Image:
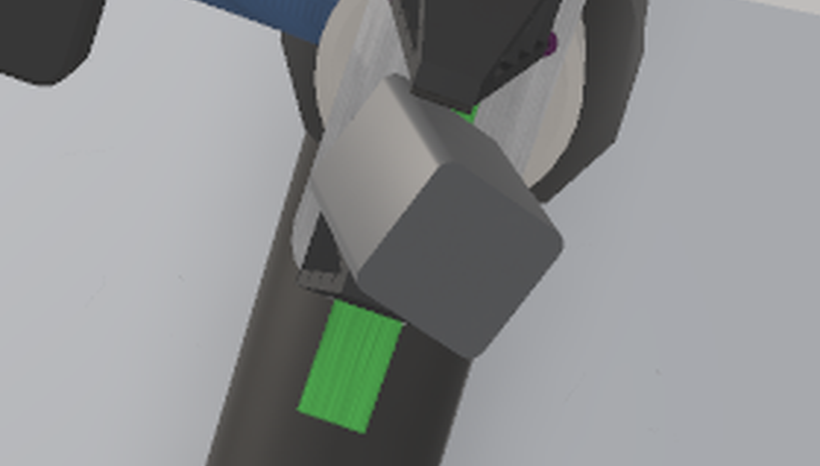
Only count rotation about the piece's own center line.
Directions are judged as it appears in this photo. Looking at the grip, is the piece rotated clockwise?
yes

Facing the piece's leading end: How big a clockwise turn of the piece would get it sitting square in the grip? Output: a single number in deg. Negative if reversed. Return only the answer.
-17.9

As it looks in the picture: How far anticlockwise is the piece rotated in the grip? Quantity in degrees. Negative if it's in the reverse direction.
-17.9

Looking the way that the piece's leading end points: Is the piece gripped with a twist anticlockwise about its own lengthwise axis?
yes
